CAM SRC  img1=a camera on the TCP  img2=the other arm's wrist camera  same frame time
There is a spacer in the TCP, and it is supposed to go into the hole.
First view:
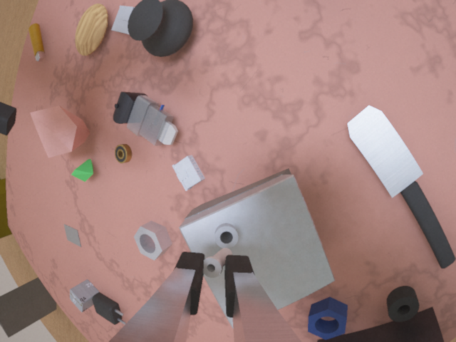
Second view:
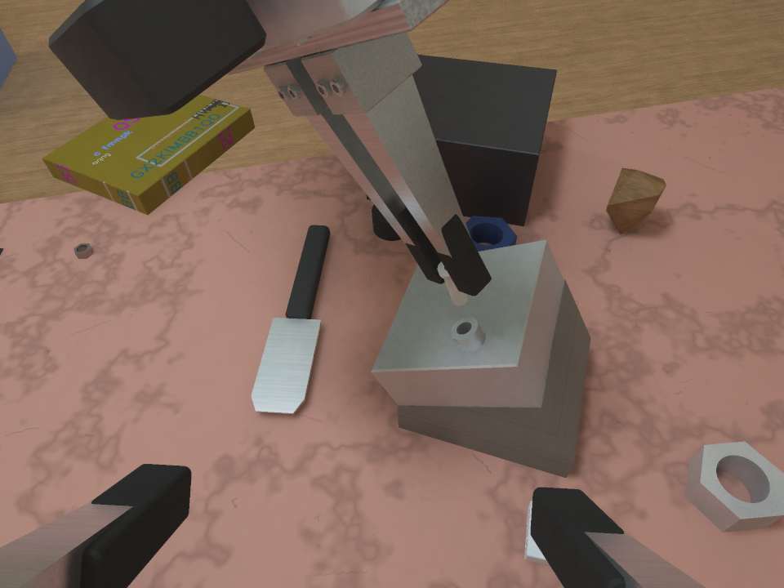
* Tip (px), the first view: (225, 254)
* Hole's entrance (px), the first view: (226, 237)
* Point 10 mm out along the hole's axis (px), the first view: (226, 242)
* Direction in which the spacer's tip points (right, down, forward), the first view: [0.27, 0.04, 0.96]
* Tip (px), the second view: (460, 299)
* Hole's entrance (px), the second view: (464, 328)
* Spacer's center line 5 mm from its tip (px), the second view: (457, 291)
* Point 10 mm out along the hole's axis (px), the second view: (453, 311)
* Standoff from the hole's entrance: 12 mm
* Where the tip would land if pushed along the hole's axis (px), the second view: (472, 319)
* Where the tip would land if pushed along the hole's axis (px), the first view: (225, 247)

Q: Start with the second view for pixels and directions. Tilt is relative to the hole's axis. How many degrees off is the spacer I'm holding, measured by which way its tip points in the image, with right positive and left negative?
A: -7°

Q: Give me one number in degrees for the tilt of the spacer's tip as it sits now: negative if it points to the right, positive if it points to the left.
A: +7°

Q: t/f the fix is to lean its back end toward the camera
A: false

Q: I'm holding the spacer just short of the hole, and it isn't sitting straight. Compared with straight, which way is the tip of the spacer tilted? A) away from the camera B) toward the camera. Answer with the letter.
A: A

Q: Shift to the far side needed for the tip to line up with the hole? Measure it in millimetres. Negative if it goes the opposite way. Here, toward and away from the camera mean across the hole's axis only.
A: -2

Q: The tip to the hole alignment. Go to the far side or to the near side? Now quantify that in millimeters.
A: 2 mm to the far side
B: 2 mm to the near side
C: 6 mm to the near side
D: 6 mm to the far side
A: B

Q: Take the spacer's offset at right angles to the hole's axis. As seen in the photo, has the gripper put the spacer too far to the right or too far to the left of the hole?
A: It has put it too far to the right.

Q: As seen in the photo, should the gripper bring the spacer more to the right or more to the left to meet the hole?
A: It should bring it more to the left.
